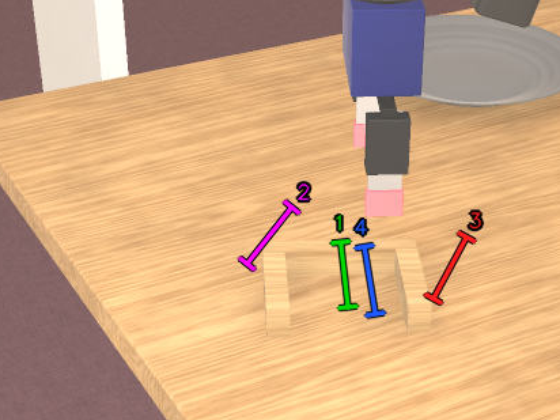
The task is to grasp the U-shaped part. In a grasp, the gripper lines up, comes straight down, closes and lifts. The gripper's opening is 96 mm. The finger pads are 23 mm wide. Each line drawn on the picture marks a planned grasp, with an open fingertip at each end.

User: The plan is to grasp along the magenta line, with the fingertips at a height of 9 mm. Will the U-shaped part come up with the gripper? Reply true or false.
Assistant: false
